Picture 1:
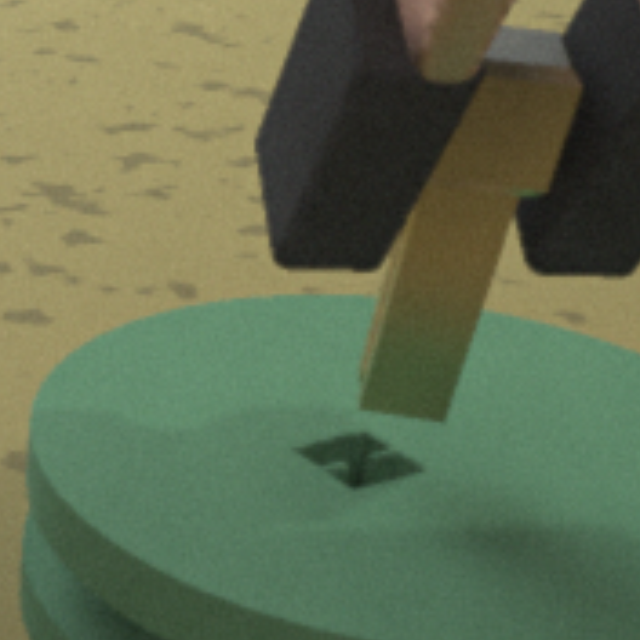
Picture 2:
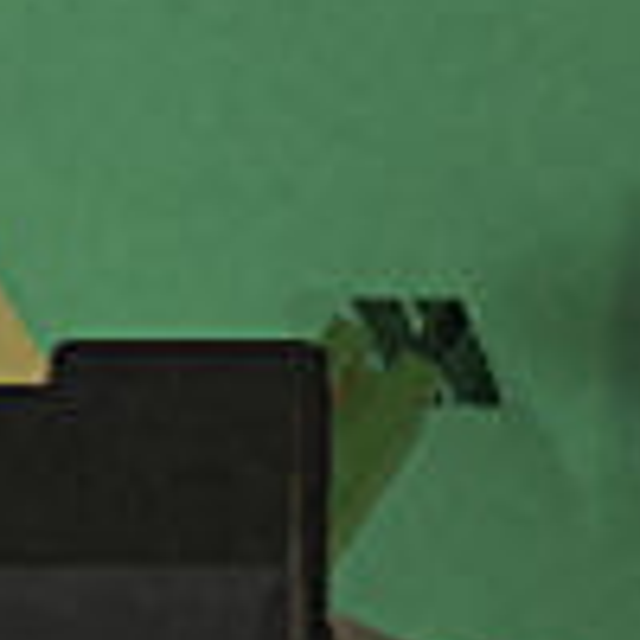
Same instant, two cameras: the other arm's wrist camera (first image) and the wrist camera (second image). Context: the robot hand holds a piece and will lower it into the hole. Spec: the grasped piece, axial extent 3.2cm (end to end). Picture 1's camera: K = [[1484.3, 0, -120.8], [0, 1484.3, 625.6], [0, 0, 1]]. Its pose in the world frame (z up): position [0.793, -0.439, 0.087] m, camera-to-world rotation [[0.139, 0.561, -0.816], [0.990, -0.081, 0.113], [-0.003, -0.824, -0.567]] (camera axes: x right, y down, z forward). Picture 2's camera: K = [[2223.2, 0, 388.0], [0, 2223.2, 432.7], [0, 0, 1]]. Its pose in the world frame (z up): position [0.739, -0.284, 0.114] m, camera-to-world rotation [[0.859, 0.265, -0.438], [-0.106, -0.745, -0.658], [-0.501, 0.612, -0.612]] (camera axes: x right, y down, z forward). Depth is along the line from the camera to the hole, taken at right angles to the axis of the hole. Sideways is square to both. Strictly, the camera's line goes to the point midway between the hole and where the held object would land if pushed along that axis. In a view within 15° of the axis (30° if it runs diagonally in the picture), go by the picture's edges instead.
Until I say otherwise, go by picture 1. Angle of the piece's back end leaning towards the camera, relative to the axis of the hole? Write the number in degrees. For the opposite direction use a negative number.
4
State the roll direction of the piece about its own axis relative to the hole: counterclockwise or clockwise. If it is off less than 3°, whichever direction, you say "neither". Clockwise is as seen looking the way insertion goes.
clockwise
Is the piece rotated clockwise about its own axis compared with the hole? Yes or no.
yes
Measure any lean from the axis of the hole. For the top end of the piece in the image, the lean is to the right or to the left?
right
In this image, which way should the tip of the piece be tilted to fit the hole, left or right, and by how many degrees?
Right, 4 degrees
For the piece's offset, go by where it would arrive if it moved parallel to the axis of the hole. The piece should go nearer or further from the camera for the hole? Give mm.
Nearer, 1.2 mm.
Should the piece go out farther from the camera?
No
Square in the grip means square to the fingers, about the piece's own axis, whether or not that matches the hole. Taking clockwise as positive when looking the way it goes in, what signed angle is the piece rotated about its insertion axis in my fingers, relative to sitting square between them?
15°
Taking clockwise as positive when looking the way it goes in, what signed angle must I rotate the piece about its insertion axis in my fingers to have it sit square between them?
-15°
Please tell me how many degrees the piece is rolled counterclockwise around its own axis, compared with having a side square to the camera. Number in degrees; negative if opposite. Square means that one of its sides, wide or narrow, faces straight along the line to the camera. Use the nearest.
10
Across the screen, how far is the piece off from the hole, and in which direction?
2.4 mm to the right
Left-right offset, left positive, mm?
-2.4 mm
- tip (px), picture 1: [400, 395]
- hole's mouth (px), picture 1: [359, 458]
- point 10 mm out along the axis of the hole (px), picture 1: [379, 361]
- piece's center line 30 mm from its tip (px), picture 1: [499, 68]
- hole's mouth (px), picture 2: [428, 353]
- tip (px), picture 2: [375, 381]
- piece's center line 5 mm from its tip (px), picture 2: [341, 430]
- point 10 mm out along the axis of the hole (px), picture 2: [350, 447]
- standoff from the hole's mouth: 6.4 mm
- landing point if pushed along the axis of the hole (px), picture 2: [425, 322]
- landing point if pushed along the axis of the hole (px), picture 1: [386, 457]
